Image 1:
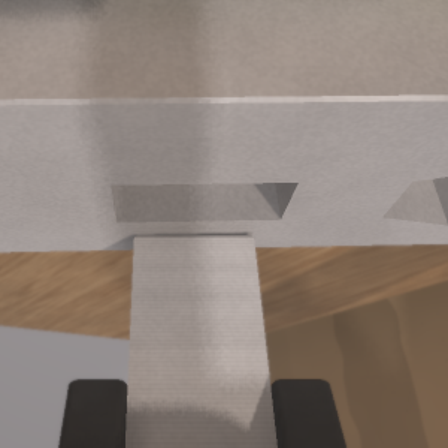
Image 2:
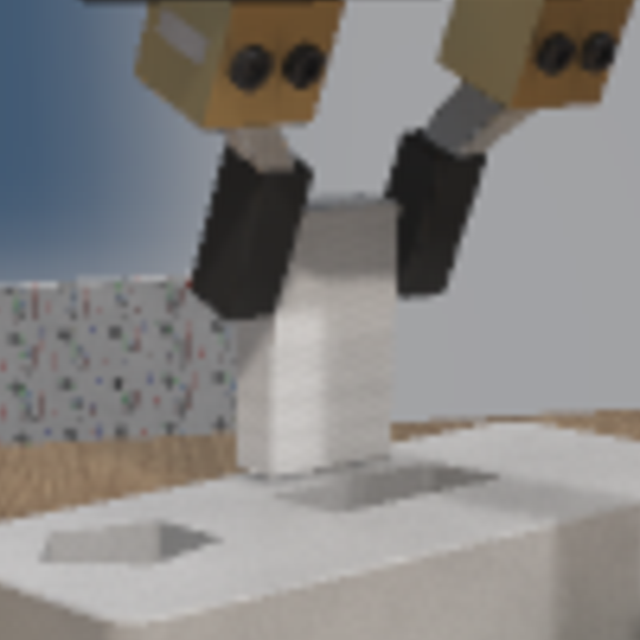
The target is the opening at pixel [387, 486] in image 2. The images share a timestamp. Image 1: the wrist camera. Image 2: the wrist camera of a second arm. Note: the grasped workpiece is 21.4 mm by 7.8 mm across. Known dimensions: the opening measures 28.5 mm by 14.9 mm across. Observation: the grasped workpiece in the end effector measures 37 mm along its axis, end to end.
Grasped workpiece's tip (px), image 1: [193, 242]
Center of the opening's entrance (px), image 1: [201, 203]
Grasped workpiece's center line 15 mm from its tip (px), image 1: [196, 331]
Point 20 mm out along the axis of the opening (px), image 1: [211, 342]
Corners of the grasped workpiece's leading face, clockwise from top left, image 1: [137, 235], [249, 235], [245, 250], [139, 250]
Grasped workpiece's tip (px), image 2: [313, 464]
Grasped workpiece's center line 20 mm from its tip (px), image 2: [317, 322]
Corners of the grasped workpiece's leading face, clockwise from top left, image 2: [242, 469], [353, 449], [383, 459], [271, 479]
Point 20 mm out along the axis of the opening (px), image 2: [381, 337]
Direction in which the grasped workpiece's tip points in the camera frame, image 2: [-0.01, 0.98, 0.21]
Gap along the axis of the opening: 1 mm
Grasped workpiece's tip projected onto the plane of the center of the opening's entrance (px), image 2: [313, 468]
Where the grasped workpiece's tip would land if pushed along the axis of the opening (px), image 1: [192, 239]
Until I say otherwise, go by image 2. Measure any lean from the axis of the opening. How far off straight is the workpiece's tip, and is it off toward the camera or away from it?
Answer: 2°, away from the camera
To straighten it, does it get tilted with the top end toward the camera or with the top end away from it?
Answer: Top away
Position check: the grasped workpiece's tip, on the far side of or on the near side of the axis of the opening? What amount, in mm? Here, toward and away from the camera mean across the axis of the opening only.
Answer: 13 mm to the far side
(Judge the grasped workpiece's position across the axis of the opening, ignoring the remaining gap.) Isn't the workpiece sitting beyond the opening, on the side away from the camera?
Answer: Yes
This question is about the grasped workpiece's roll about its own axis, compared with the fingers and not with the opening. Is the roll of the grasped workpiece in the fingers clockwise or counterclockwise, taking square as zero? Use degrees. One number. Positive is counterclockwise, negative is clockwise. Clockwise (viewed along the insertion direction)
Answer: 0
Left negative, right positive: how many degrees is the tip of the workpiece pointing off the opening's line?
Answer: -4°
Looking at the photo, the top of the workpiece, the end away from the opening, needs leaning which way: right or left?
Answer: left
